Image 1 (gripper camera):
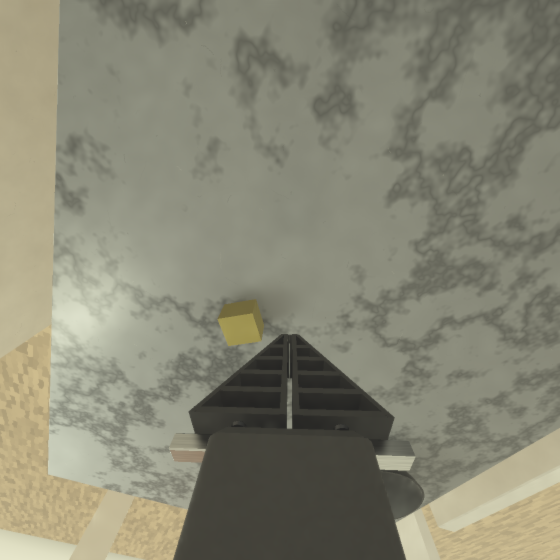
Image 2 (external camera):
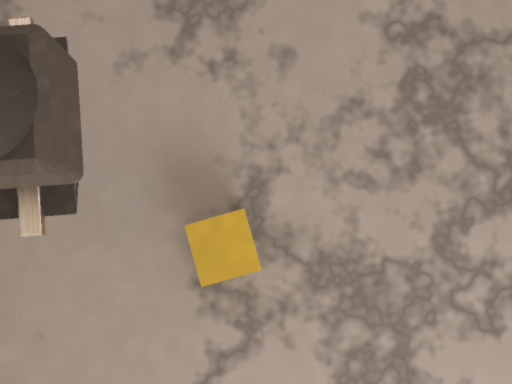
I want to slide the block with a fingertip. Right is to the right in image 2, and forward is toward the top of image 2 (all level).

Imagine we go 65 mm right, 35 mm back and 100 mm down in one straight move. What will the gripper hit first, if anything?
The block
